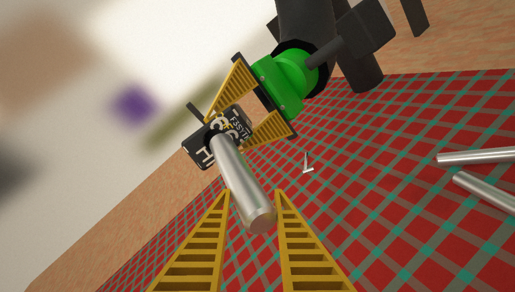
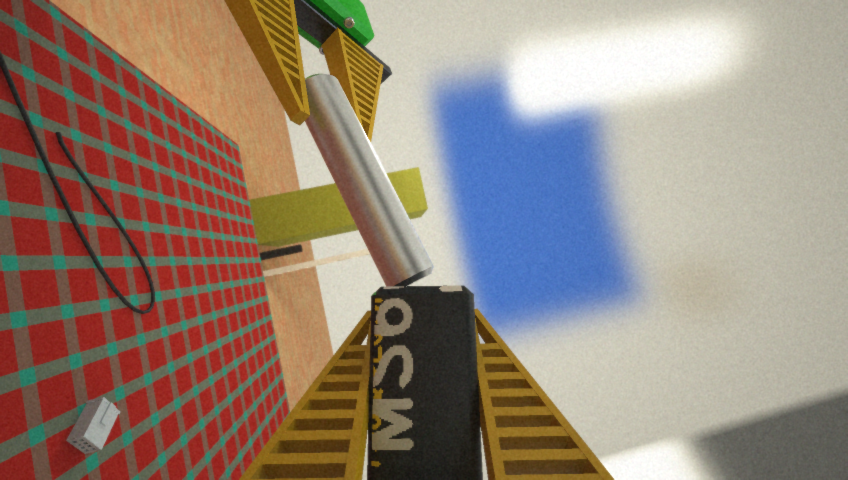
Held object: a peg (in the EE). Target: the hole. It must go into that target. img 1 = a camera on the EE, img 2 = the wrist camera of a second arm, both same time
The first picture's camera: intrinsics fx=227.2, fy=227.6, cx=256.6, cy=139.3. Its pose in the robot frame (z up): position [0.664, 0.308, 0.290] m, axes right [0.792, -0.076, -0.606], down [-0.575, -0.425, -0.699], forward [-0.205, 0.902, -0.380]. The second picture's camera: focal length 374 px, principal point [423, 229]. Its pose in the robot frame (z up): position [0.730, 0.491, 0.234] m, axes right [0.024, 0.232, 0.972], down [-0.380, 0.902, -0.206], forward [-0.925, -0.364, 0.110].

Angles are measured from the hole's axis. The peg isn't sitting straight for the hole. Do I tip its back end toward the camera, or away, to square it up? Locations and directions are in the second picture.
Away
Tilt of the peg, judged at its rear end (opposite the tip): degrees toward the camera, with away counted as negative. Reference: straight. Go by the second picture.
7°
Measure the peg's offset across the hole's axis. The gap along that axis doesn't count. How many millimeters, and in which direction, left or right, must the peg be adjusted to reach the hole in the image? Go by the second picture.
2.8 mm, right
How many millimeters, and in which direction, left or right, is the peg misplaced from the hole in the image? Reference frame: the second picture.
2.8 mm, left
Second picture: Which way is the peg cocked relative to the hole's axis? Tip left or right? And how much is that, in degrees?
right, 26 deg
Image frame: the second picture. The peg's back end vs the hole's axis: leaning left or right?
left
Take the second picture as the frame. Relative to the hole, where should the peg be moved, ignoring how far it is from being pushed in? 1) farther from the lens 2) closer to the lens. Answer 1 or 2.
1
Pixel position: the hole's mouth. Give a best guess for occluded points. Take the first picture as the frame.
[215, 140]
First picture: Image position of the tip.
[220, 142]
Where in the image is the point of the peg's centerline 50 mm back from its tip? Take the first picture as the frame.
[242, 184]
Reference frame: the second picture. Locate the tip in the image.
[413, 282]
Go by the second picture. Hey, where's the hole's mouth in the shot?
[421, 294]
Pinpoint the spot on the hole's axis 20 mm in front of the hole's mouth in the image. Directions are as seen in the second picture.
[421, 238]
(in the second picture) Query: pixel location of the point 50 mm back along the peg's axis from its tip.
[349, 155]
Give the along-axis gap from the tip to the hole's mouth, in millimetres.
3.7 mm
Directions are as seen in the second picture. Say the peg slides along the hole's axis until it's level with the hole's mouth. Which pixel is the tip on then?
[413, 294]
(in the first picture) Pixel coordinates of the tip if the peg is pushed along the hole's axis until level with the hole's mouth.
[221, 141]
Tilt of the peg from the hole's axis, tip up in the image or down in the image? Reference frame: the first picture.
up
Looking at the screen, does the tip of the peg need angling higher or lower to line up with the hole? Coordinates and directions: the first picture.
Lower
